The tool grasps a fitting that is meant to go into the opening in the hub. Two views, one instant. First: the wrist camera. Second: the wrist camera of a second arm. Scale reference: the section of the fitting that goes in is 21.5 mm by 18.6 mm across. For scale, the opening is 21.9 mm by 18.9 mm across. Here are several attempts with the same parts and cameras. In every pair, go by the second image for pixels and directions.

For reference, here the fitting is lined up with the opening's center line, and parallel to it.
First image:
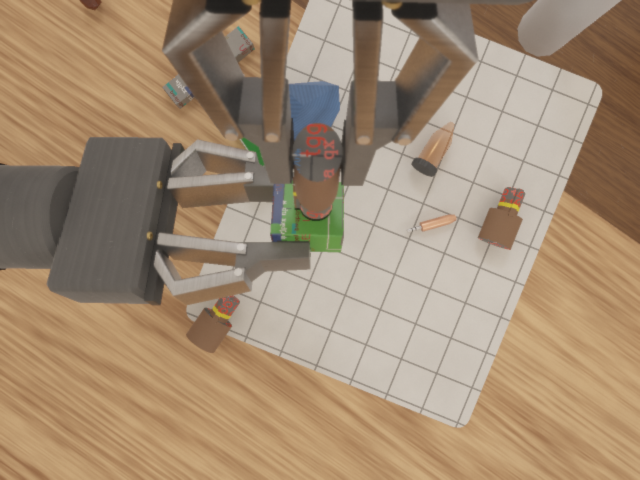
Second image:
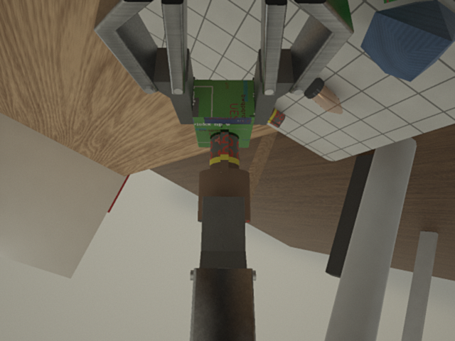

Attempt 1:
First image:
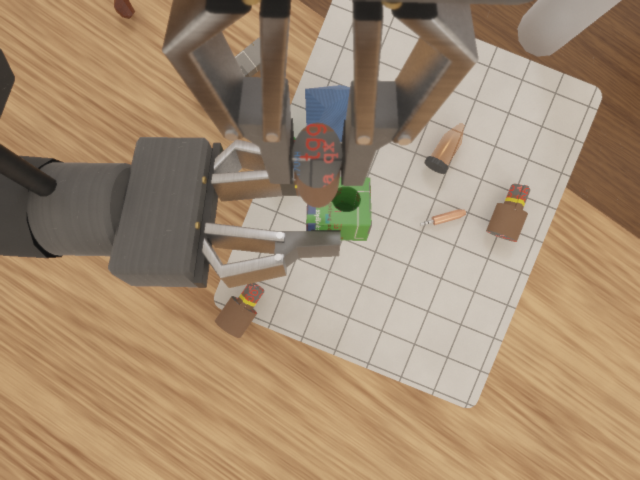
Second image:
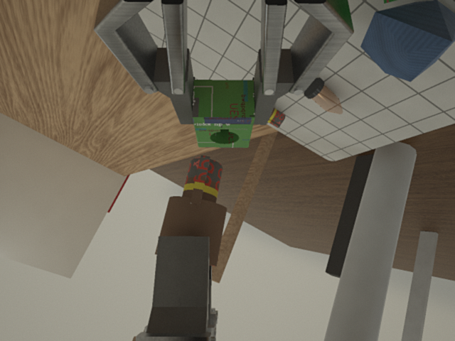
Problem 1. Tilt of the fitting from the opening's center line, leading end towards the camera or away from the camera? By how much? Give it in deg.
away, 1.0°

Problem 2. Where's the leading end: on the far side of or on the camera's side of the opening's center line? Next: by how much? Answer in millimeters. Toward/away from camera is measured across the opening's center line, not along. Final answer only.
camera's side, 18 mm
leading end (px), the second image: [206, 164]
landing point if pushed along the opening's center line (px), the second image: [207, 124]

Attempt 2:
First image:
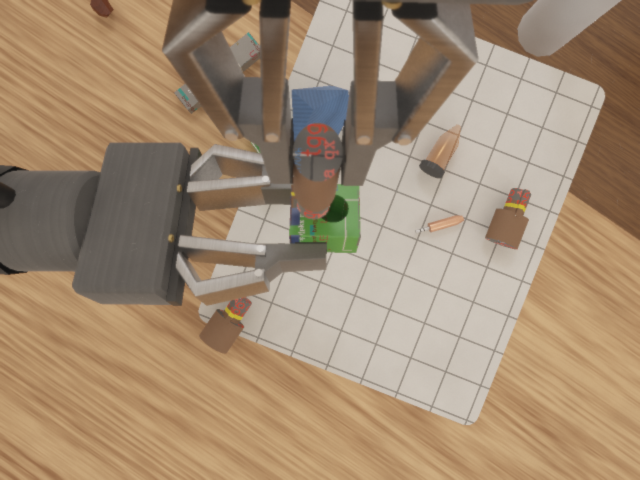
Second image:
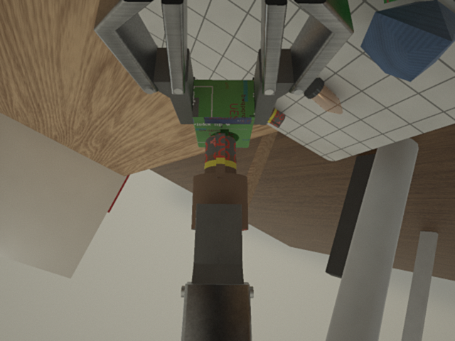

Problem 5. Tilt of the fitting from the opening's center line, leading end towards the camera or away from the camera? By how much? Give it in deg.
towards, 2.0°

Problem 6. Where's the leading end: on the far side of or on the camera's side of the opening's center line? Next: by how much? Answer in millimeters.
camera's side, 12 mm
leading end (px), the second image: [220, 141]
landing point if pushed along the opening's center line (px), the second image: [220, 129]

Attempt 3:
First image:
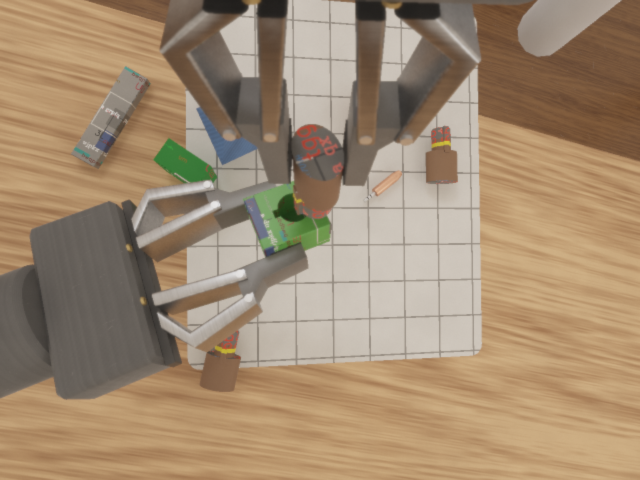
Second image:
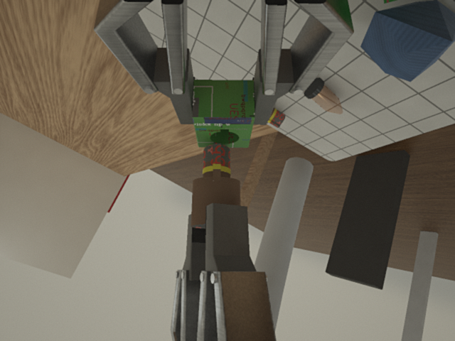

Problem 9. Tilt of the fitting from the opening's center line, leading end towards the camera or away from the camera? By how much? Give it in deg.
0.0°

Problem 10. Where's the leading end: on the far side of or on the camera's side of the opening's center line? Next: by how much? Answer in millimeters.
far side, 12 mm
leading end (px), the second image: [217, 149]
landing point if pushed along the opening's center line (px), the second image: [217, 145]

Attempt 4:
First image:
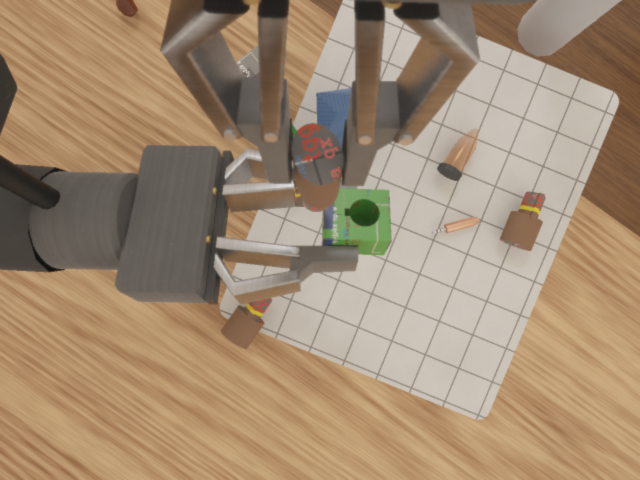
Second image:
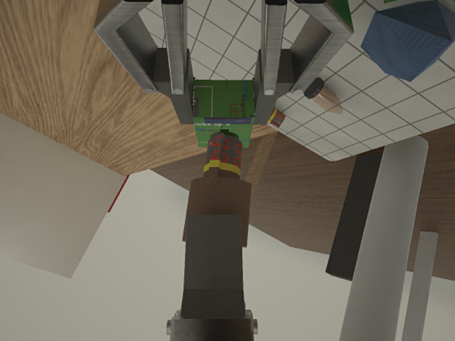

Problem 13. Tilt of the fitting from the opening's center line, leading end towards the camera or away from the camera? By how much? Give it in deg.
away, 0.8°

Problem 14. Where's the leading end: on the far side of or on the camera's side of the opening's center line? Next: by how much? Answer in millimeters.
camera's side, 30 mm
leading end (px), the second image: [225, 142]
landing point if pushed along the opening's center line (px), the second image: [225, 114]

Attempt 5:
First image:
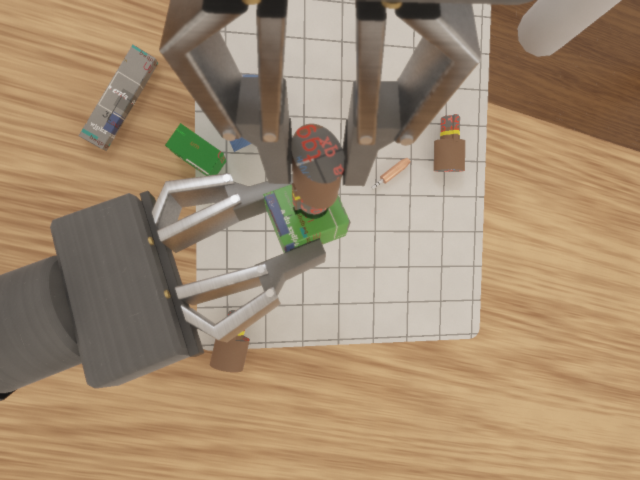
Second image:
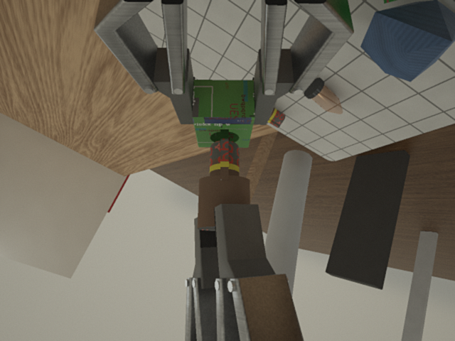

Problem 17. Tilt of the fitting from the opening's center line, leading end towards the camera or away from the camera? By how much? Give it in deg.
0.0°

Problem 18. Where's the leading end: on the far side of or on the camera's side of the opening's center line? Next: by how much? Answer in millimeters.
0 mm
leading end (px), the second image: [224, 146]
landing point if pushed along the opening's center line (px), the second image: [224, 138]
